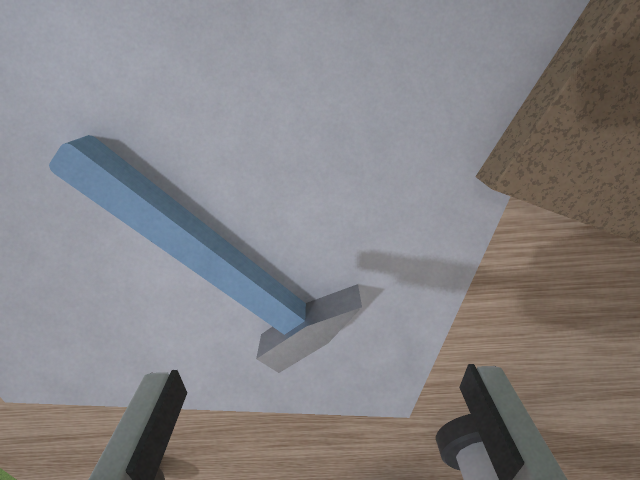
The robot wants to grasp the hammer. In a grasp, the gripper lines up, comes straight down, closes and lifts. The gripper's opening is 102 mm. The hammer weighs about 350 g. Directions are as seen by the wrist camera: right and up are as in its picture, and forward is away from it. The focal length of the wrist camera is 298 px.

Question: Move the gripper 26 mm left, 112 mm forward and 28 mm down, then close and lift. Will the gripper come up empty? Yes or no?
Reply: No

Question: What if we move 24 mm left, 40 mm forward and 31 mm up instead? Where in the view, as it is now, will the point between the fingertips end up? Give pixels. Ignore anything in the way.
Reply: (273, 279)

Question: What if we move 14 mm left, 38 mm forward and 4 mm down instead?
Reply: (294, 350)
